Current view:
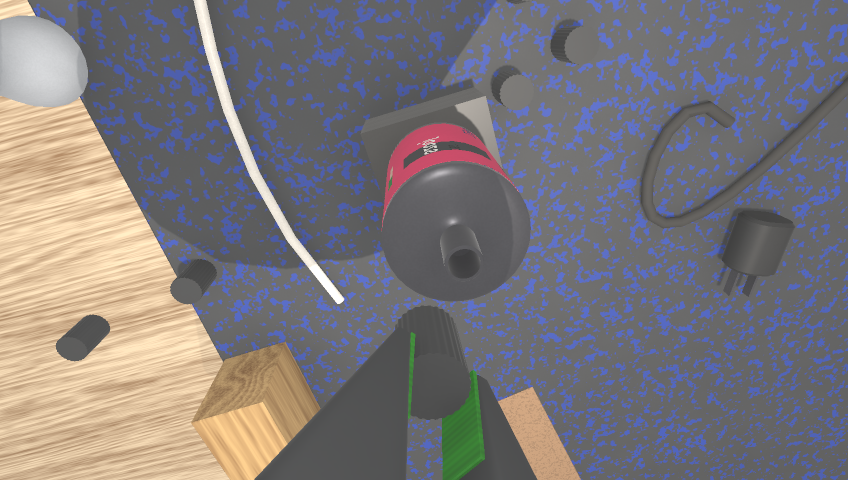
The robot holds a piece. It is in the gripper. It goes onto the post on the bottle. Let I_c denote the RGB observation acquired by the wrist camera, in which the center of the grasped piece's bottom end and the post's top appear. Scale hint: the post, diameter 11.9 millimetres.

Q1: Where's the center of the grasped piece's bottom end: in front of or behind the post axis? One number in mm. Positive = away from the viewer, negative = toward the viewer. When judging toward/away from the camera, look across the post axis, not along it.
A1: 7

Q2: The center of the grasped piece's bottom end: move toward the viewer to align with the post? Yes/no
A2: yes

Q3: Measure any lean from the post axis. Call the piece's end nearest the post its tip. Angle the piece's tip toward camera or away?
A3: toward

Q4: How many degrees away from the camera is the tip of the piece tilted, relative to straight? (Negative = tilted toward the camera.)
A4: 5.9°

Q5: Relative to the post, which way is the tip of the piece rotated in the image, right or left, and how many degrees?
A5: Left, 2.1 degrees

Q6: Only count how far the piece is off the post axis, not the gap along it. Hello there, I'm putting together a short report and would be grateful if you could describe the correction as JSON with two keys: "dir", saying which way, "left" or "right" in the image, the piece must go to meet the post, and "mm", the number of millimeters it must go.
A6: {"dir": "right", "mm": 14}

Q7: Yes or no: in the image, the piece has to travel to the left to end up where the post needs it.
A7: No
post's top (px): [464, 264]
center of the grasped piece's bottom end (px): [425, 334]
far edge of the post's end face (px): [466, 281]
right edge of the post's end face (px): [484, 260]
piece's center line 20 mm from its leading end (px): [431, 378]
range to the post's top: 14.2 cm
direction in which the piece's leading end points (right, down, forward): [-0.09, -0.30, 0.95]
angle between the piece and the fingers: 11.7°
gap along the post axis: 22 mm
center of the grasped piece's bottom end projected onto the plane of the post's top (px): [422, 292]
